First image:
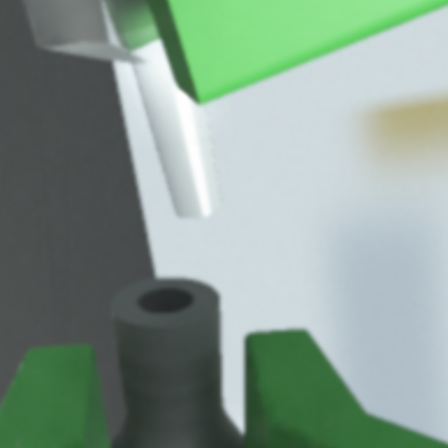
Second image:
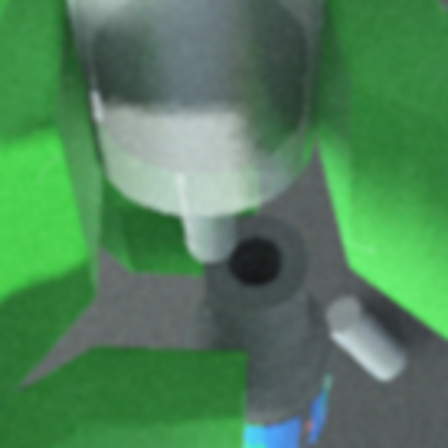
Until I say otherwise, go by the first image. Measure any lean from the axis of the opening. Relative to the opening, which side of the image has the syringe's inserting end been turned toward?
Right
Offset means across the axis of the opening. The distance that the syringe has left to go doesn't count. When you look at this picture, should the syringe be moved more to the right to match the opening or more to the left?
left
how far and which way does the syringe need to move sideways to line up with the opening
4 mm left
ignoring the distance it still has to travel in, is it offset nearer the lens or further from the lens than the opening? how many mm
nearer the lens, 4 mm
